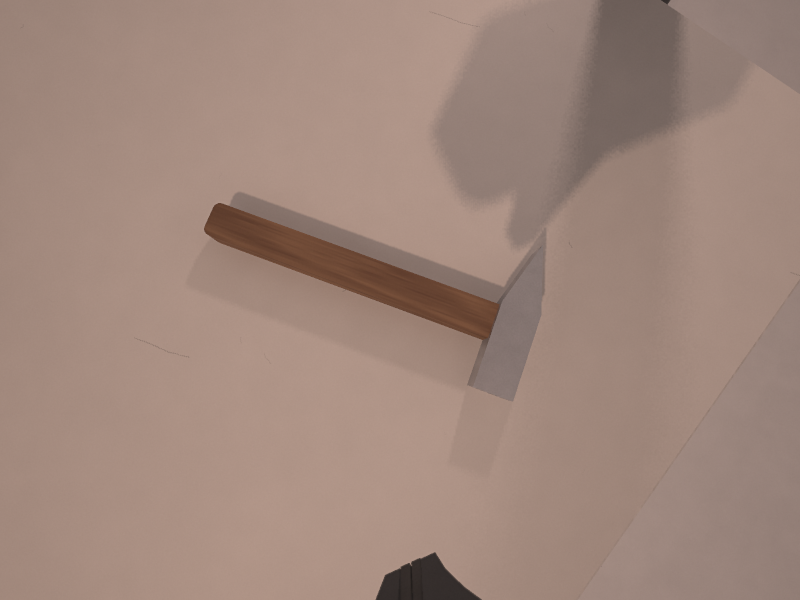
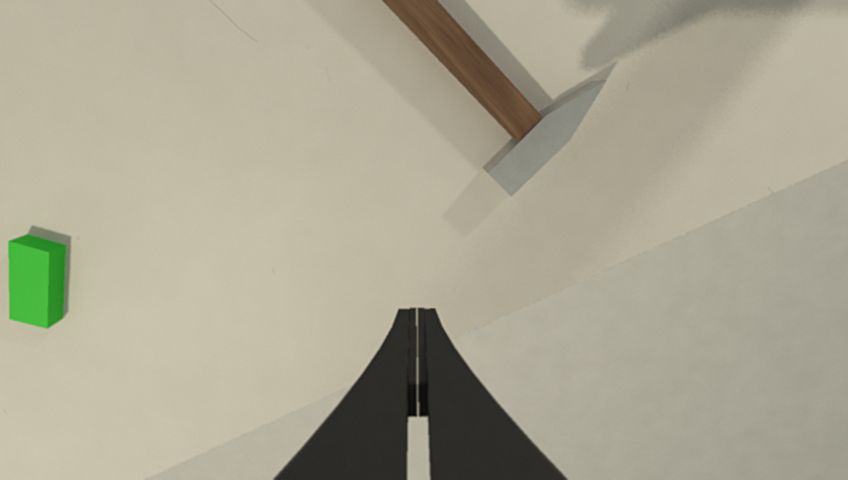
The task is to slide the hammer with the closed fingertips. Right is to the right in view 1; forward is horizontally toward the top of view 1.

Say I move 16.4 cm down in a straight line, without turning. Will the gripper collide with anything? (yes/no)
yes
